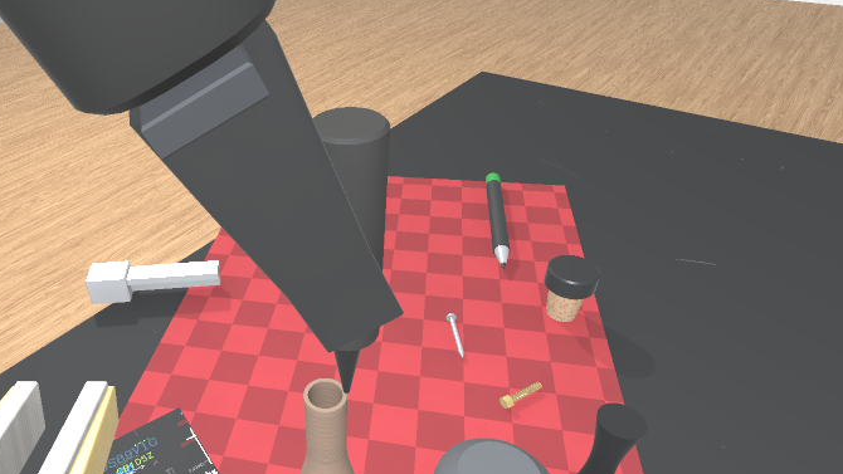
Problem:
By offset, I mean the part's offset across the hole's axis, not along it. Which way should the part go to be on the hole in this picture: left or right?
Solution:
left
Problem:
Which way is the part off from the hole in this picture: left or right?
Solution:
right
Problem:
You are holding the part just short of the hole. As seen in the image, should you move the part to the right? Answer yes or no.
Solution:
No
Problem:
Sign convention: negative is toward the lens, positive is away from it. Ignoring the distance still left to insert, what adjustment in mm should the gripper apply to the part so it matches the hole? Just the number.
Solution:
-1.7
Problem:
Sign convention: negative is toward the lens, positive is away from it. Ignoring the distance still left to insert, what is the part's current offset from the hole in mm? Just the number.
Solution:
1.7
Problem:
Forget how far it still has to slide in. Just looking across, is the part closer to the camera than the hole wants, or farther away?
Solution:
farther away
